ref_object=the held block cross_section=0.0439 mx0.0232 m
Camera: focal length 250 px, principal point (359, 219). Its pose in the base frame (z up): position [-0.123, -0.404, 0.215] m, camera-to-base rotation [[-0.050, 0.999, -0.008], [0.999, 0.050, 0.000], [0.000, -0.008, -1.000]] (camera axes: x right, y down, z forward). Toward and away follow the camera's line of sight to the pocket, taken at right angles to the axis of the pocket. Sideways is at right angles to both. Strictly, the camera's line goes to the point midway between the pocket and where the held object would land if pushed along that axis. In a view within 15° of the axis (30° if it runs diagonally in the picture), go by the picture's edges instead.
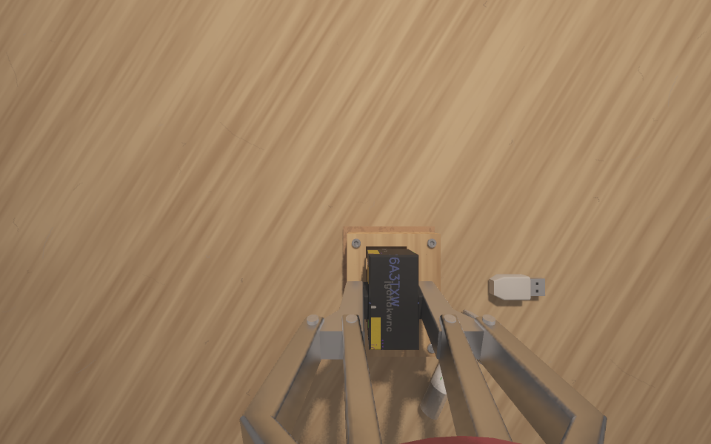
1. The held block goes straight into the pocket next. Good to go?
Yes. It's lined up and straight, so guide it straight in.
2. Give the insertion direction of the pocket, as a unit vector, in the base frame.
[0.00, 0.00, -1.00]
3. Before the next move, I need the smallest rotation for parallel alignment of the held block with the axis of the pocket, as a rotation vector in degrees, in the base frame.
[0, 0, 0]
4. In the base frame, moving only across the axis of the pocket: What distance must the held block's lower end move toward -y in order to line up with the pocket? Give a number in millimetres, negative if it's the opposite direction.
0
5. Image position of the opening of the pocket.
(386, 284)
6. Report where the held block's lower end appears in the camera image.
(387, 287)
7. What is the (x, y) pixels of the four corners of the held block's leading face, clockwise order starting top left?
(368, 250), (406, 250), (406, 324), (368, 324)
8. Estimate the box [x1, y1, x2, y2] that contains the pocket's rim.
[365, 246, 407, 321]
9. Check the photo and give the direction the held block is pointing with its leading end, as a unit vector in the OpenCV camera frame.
[0.00, 0.01, 1.00]
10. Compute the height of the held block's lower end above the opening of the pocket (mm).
7
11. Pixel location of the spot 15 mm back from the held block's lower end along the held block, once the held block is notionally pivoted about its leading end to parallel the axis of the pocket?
(390, 294)
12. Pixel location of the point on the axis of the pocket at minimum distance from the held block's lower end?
(387, 287)
